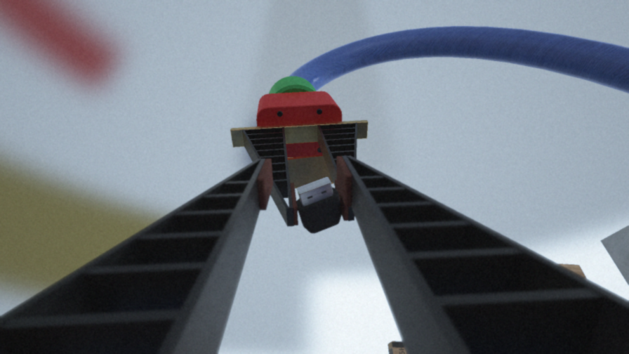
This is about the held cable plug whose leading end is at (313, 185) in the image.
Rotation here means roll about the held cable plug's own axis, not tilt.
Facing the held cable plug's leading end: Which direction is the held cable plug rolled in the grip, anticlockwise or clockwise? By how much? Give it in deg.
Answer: anticlockwise, 12°
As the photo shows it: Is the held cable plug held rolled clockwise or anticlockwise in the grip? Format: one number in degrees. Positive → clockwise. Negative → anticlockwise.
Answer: -12
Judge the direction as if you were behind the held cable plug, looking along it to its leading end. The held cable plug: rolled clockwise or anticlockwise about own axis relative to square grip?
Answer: clockwise
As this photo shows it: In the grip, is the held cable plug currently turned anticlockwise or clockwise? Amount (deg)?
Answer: anticlockwise, 12°
